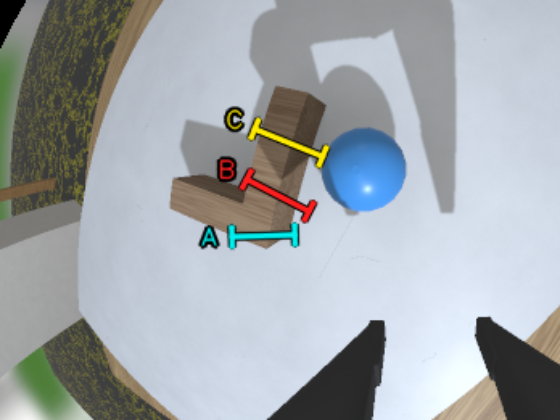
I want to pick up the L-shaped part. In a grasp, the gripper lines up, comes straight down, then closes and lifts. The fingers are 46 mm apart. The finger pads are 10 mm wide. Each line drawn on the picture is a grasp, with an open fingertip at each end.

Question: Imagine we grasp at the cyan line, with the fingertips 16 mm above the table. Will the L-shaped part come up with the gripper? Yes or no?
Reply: No
